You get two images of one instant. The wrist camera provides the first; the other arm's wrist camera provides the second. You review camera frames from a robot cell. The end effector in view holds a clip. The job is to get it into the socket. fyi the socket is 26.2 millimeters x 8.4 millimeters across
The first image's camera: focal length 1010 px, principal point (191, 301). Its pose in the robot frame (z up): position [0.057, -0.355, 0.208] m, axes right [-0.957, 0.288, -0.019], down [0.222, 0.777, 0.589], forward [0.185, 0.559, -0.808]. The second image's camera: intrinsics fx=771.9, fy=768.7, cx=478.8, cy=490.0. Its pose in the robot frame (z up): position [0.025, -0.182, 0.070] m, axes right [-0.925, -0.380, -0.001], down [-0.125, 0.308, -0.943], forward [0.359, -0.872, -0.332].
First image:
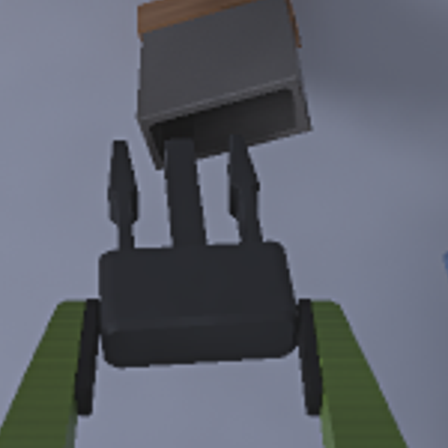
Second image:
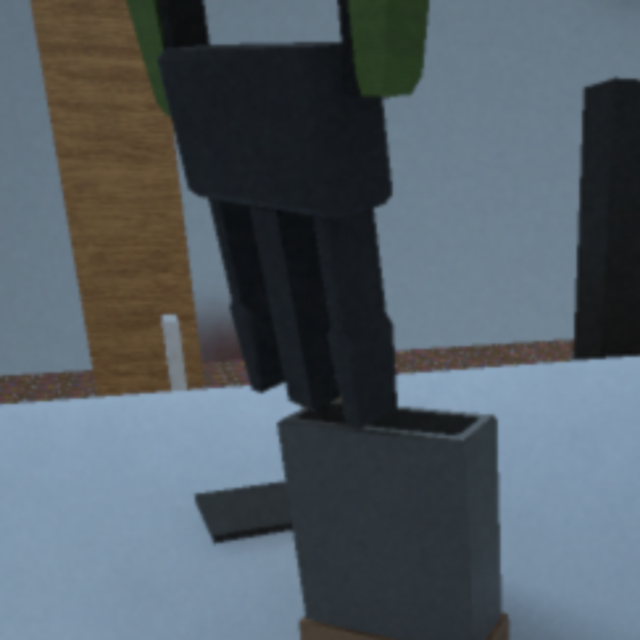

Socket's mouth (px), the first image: (224, 125)
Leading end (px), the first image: (178, 154)
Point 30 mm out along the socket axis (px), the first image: (230, 226)
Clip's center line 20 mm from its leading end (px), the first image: (187, 232)
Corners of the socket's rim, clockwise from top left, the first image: (147, 125), (291, 86), (301, 126), (162, 163)
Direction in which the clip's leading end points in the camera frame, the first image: [-0.09, -0.74, 0.67]
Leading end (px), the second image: (322, 398)
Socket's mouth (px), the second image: (386, 417)
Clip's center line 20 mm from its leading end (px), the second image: (297, 259)
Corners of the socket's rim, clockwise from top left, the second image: (292, 418), (324, 401), (482, 416), (458, 436)
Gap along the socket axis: 2.6 mm
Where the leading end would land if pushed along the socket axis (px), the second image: (324, 415)
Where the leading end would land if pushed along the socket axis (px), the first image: (178, 146)

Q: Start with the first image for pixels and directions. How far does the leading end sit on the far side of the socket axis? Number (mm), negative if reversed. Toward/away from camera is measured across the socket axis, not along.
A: +4.1

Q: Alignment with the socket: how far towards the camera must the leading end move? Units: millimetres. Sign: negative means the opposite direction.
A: +4.1

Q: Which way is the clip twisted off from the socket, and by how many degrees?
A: Clockwise, 17°

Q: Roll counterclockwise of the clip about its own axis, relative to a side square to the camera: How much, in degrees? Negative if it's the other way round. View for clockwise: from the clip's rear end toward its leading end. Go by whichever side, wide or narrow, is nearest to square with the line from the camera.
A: -5

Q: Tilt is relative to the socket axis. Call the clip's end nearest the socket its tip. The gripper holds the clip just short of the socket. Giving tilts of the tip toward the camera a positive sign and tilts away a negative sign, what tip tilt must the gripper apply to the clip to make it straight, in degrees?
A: -7°

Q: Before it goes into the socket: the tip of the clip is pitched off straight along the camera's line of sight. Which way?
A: Toward the lens

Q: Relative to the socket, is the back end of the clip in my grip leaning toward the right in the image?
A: Yes

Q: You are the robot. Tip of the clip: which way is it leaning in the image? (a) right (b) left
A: b
